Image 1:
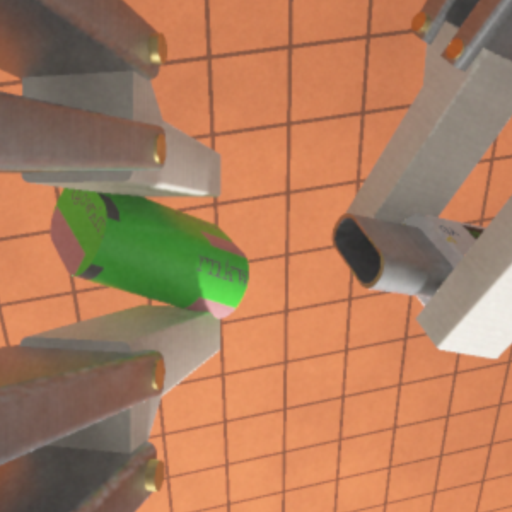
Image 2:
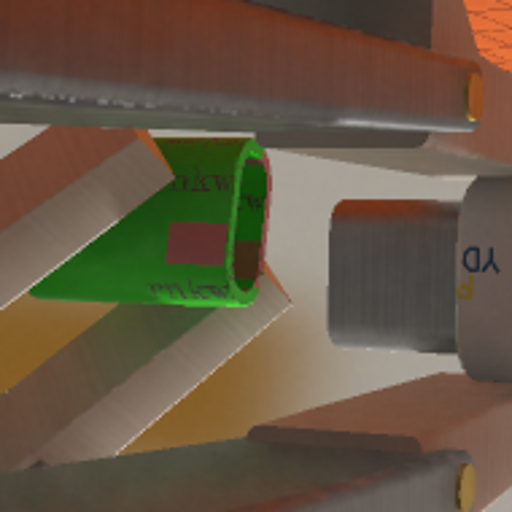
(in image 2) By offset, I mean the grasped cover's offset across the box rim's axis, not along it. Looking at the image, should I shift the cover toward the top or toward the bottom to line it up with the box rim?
Shift it toward the bottom of the image.

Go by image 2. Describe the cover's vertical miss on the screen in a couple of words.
Too far up

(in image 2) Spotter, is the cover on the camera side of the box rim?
No

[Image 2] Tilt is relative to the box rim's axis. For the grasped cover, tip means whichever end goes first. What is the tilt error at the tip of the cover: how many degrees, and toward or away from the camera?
11° away from the camera

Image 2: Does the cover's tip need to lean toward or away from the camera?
It needs to lean toward the camera.
